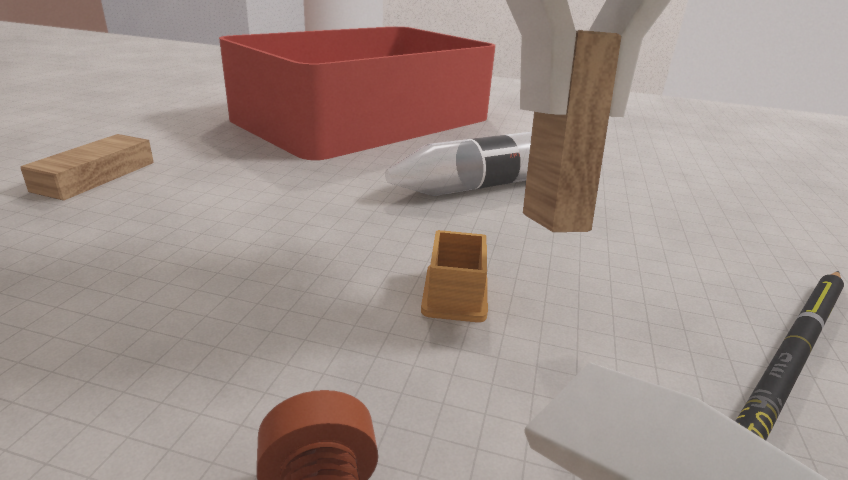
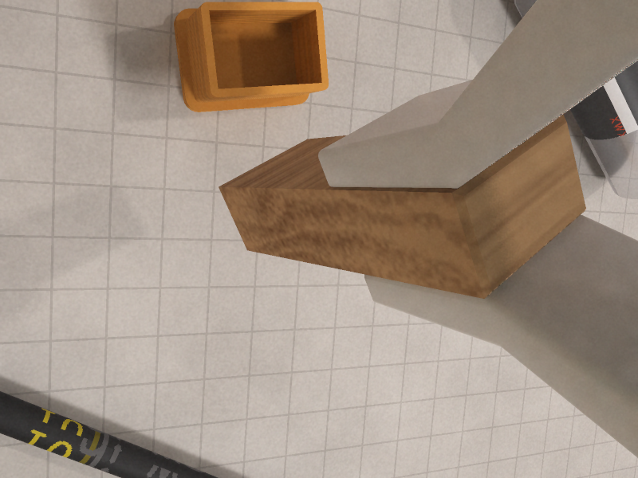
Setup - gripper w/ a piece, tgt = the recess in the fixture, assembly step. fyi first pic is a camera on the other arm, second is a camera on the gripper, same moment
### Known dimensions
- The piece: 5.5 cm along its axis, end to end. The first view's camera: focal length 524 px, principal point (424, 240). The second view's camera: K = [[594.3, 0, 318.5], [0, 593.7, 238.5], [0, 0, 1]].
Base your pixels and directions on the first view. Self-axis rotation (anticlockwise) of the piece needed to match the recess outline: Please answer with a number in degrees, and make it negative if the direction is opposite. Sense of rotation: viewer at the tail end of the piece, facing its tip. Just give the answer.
-19

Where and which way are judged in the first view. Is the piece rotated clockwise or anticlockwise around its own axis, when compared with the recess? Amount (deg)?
Anticlockwise, 19°

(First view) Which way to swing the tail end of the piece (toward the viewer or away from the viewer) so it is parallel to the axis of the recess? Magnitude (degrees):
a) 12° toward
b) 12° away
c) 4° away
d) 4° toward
a

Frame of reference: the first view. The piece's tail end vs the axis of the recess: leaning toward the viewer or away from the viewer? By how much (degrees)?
Away, 12°

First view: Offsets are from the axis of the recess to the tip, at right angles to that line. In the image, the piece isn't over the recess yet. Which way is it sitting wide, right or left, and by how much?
Right, 29.1 mm

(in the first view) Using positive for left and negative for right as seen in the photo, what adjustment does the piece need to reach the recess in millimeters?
+29.1 mm

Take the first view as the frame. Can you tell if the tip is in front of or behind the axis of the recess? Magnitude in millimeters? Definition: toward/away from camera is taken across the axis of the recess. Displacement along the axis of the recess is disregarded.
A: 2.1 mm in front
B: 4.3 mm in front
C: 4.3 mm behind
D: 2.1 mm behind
B

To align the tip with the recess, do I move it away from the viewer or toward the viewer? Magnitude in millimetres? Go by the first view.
Away, 4.3 mm

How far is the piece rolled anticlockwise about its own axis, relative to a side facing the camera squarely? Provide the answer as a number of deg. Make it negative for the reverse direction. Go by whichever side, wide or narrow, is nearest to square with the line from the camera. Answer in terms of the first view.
29

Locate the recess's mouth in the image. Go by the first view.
(459, 250)

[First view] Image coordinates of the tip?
(555, 223)

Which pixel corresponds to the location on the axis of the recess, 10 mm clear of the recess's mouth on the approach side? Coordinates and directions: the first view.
(462, 224)

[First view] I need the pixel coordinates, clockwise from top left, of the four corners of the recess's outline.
(440, 232), (482, 236), (482, 270), (435, 265)

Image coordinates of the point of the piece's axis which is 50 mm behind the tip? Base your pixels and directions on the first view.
(577, 53)

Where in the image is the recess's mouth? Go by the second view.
(268, 48)

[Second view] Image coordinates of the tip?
(276, 193)

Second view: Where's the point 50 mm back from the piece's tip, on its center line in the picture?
(494, 201)

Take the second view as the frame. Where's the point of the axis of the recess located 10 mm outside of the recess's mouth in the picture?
(284, 40)

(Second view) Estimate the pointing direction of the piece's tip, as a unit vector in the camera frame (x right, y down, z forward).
[-0.58, -0.08, 0.81]

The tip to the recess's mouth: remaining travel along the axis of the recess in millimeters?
16.9 mm

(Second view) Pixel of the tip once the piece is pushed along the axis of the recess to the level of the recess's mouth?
(249, 187)

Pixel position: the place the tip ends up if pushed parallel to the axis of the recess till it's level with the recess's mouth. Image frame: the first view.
(545, 269)

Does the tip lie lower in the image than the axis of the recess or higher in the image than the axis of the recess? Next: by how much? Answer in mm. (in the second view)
Lower, 27.9 mm

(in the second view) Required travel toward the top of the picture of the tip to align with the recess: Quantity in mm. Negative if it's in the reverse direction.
27.9

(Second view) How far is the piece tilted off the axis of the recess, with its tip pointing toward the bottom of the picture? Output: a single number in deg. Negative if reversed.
0
